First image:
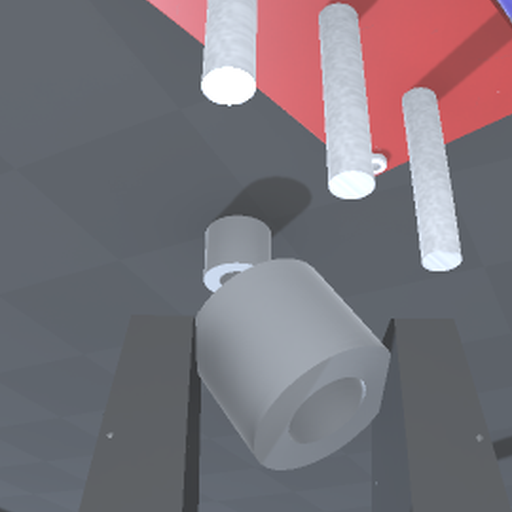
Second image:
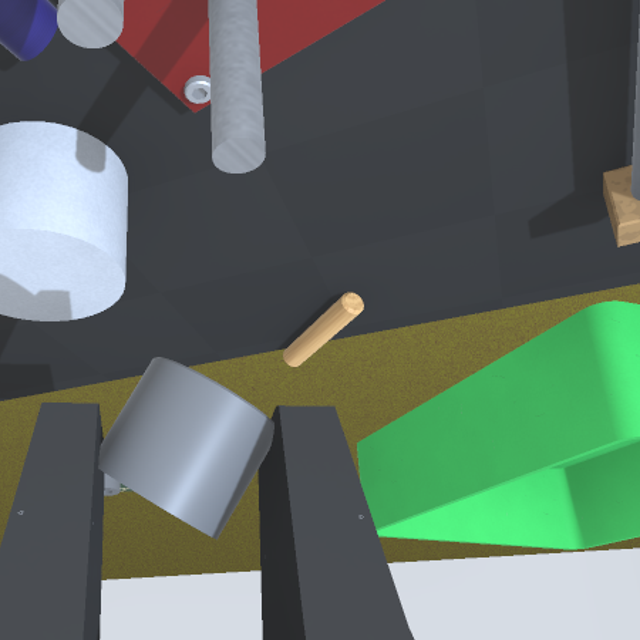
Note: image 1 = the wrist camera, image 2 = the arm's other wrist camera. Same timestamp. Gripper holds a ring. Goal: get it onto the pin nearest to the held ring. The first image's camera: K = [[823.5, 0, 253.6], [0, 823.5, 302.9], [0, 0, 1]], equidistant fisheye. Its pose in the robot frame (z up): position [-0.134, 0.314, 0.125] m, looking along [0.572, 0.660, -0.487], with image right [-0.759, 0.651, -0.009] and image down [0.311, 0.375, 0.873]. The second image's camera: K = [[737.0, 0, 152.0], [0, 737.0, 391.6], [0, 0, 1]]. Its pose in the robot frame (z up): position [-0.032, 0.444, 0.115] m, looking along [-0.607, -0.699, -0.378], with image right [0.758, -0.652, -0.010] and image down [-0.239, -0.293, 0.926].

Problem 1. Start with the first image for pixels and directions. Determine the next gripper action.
Tilt the ring's tail end 30° to the left and 16° further from the camera, pivoting on its leading end. Move the ring 4.0 mm to the left. Then push it straight on.
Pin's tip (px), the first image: [228, 86]
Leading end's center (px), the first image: [255, 320]
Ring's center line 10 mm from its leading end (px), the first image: [302, 379]
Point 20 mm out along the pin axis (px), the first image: [224, 203]
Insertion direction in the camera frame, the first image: [0.01, -0.87, 0.49]
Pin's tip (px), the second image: [238, 156]
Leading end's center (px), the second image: [216, 394]
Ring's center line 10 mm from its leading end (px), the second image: [174, 465]
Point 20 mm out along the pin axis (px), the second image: [243, 280]
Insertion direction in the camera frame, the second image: [0.01, -0.93, 0.38]
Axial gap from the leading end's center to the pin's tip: 36.2 mm
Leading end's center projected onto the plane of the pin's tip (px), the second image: [210, 155]
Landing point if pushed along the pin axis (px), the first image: [257, 87]
